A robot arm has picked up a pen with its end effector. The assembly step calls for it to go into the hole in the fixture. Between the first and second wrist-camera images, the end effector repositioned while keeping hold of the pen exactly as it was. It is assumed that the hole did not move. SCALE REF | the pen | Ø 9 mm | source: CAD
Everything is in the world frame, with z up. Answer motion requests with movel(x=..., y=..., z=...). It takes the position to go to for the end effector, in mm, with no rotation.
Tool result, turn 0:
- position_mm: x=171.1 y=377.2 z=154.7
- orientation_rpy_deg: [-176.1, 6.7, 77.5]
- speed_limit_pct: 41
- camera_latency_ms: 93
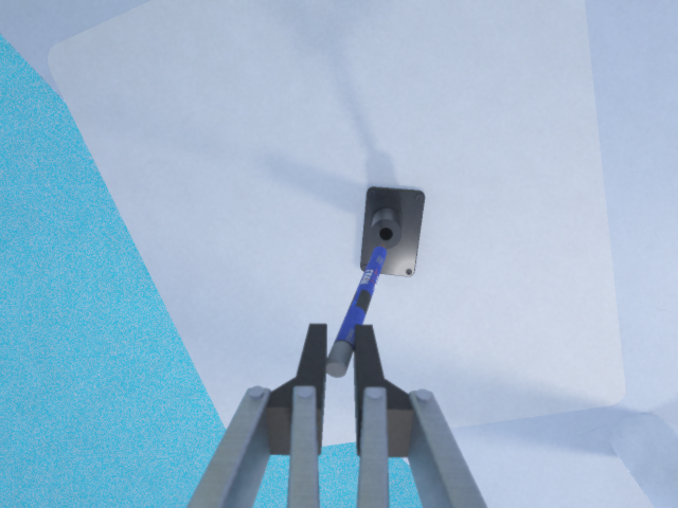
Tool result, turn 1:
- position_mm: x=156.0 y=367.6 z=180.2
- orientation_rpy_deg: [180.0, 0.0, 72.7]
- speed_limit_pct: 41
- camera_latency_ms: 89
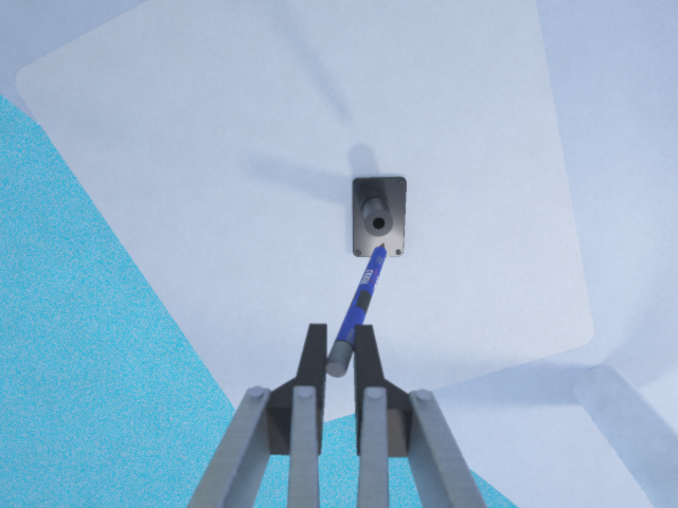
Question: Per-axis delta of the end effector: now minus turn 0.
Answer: x=-15.1 y=-9.6 z=25.5
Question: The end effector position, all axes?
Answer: x=156.0 y=367.6 z=180.2
